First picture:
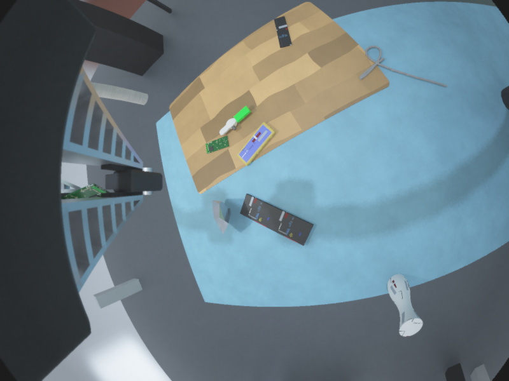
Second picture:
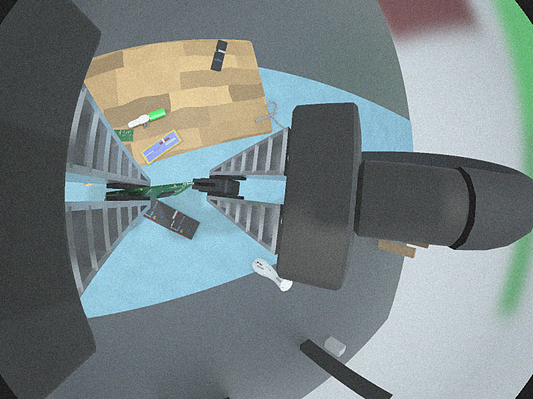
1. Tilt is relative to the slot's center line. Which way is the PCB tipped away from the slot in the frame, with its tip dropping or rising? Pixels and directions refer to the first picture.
rising
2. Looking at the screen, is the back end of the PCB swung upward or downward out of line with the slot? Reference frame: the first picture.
downward
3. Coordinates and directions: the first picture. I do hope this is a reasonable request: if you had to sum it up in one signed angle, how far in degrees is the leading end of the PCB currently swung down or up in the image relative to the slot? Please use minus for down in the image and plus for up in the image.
+11°
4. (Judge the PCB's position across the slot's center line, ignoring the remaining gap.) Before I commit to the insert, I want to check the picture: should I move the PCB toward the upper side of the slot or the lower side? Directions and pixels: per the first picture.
Move it toward the upper side in the picture.
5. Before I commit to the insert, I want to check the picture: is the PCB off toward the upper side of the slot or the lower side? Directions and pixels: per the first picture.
It's off toward the lower side in the picture.
